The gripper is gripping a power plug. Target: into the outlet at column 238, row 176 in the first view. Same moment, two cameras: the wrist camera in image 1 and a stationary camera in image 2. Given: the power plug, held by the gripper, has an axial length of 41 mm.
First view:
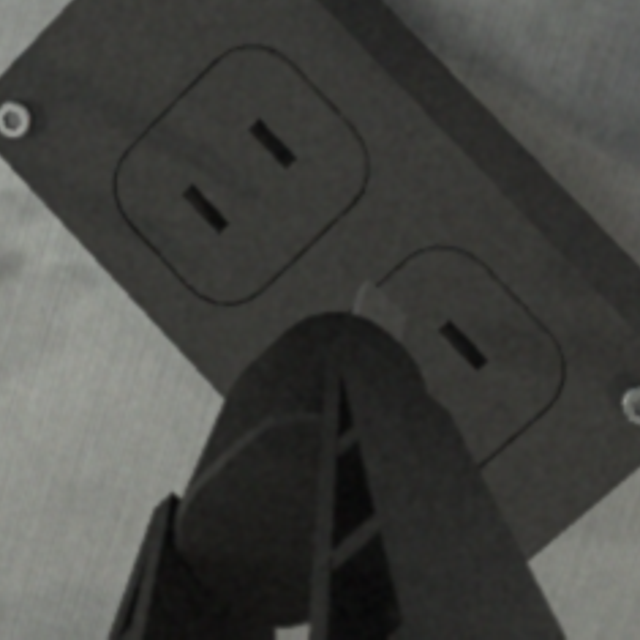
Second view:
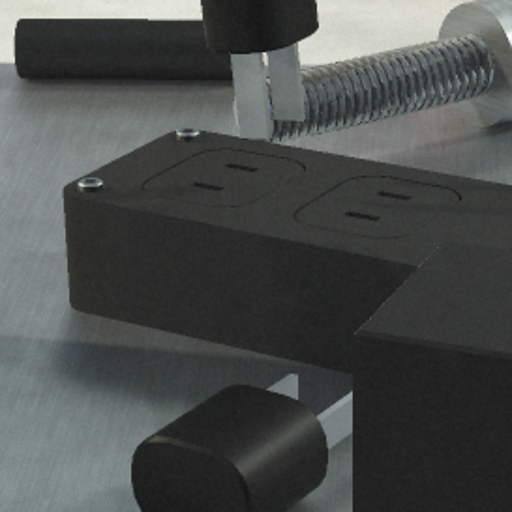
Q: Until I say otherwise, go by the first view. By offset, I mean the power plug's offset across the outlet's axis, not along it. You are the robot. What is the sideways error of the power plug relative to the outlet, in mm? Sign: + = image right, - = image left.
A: +16.6 mm
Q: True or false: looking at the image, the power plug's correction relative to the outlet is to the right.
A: False
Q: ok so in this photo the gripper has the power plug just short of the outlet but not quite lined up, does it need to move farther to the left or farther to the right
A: farther to the left
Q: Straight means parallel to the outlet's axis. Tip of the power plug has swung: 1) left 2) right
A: 1
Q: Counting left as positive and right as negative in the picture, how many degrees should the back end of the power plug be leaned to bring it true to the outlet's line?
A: 5°
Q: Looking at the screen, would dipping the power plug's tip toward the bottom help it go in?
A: Yes
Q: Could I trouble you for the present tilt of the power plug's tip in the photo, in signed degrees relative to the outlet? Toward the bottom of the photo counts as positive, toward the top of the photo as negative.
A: -4°
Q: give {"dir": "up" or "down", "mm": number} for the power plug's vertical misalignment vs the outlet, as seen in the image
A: {"dir": "down", "mm": 14.9}
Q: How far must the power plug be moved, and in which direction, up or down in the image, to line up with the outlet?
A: 14.9 mm up
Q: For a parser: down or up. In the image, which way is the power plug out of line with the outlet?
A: down
